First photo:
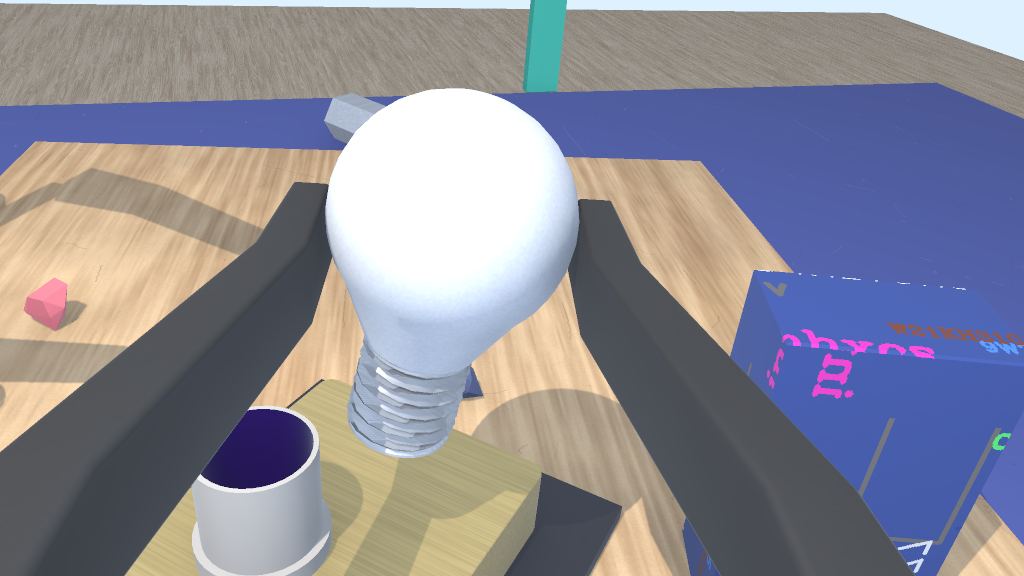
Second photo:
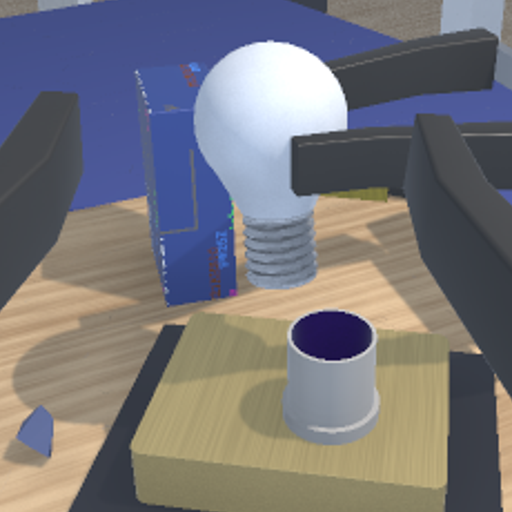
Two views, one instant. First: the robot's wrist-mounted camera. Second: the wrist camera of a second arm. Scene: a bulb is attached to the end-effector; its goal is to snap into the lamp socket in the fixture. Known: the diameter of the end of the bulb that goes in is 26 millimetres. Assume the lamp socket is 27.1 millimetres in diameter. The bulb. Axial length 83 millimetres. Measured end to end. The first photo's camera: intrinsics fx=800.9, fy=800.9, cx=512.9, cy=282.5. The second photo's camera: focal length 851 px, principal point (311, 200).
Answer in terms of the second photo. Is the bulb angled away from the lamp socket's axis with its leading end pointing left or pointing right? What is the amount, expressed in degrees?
right, 3°
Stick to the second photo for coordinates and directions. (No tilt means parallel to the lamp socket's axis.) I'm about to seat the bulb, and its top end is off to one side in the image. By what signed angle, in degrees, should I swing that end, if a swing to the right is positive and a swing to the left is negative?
3°
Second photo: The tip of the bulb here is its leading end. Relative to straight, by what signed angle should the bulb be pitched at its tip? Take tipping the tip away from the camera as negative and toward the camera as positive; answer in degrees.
-10°
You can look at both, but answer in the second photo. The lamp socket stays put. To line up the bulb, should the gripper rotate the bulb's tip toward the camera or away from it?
Rotate the tip 10° away from the camera.
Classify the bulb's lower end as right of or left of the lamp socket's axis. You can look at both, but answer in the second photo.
left
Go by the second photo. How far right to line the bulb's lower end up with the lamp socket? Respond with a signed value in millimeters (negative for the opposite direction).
17.1
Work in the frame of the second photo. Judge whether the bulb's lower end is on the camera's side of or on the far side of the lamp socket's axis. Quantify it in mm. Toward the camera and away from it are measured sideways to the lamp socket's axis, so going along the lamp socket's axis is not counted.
far side, 29.0 mm
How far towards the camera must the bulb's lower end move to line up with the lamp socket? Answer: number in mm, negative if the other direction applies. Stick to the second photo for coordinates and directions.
29.0
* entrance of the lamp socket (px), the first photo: (254, 446)
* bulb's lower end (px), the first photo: (398, 422)
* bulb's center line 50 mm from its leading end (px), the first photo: (445, 246)
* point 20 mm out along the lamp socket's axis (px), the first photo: (247, 378)
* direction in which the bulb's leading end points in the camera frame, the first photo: [-0.27, 0.83, 0.49]
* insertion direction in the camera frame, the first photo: [-0.08, 0.86, 0.51]
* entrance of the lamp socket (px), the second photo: (332, 334)
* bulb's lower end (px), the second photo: (282, 276)
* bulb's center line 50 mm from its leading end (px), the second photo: (272, 140)
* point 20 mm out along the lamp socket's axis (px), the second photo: (333, 283)
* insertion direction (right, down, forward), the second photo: [0.00, 0.88, 0.47]
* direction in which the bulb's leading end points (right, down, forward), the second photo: [0.06, 0.95, 0.30]
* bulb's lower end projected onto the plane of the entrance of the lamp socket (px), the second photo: (282, 285)
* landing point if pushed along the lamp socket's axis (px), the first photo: (398, 434)
